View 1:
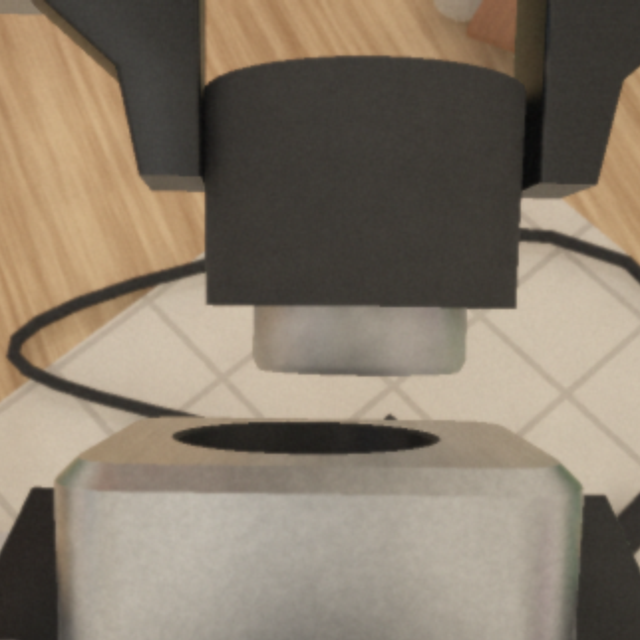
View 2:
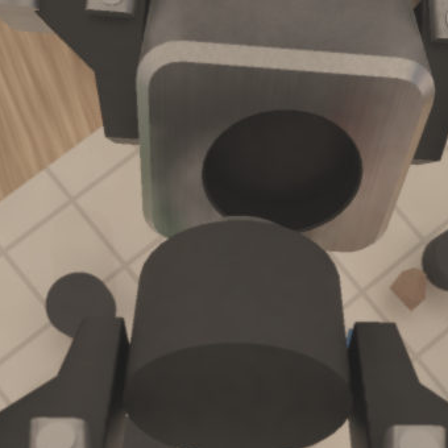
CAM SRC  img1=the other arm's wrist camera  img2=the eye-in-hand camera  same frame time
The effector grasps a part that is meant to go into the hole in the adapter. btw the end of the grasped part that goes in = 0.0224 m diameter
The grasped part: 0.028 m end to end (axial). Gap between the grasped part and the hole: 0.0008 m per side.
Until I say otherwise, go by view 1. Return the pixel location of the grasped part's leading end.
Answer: (358, 369)
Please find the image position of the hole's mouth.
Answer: (306, 435)
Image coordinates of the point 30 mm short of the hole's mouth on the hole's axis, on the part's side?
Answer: (310, 98)
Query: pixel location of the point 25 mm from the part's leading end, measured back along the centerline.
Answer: (363, 123)
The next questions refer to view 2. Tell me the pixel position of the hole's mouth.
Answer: (281, 178)
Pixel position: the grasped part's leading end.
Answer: (240, 262)
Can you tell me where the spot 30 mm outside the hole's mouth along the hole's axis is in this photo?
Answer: (287, 335)
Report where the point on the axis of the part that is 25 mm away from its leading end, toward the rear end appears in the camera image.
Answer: (237, 392)
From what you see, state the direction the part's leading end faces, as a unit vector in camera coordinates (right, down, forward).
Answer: [0.02, -0.80, 0.60]
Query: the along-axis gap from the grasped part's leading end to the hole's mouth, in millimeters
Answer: 5.4 mm
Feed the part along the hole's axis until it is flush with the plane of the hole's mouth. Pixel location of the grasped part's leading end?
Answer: (240, 238)
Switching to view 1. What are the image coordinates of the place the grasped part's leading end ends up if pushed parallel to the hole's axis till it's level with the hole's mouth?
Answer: (357, 420)
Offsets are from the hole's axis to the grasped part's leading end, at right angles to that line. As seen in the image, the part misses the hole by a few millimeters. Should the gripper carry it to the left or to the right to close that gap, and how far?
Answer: To the left, 5.0 mm
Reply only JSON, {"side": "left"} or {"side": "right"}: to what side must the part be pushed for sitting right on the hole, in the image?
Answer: {"side": "left"}
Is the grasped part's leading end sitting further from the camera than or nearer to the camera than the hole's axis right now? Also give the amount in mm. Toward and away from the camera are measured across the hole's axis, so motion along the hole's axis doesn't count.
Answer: further, 13.9 mm
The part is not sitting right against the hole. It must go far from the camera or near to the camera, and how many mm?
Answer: Near to the camera, by 13.9 mm.
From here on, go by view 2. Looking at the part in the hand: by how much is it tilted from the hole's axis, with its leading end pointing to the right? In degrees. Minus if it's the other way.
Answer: 0
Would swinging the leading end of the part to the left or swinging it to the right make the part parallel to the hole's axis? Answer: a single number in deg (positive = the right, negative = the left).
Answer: 0
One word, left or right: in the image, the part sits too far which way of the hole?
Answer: left
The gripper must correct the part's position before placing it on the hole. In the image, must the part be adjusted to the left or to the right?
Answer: To the right
